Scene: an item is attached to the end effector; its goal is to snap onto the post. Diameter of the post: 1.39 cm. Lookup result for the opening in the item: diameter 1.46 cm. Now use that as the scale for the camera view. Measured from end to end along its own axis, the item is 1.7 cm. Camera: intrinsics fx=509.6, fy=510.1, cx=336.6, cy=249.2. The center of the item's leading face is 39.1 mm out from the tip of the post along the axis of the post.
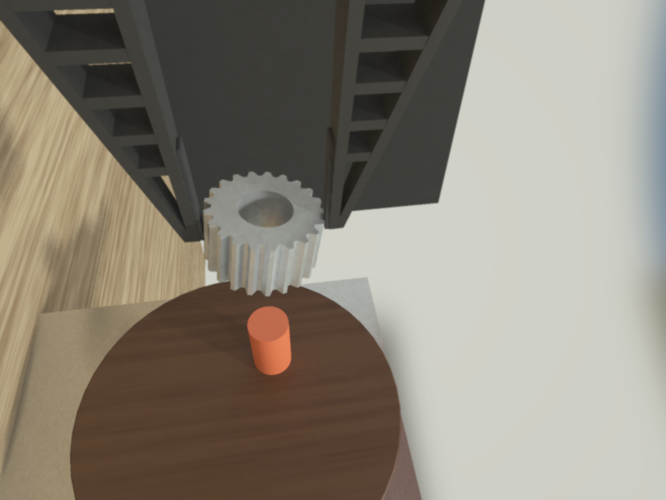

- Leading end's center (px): [261, 253]
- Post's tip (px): [268, 323]
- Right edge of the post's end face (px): [288, 320]
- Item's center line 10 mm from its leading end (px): [263, 226]
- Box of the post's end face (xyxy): [247, 306, 288, 341]
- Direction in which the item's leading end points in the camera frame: [-0.17, 0.70, 0.69]
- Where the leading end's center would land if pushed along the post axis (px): [270, 325]

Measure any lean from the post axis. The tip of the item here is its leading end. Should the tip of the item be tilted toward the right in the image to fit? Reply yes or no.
yes

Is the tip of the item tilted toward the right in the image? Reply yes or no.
no

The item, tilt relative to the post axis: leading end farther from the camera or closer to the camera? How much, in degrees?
5° closer

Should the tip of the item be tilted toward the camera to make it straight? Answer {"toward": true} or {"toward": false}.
{"toward": false}

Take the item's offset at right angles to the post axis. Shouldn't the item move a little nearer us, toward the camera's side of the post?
No

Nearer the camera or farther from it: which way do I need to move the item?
Farther from it.
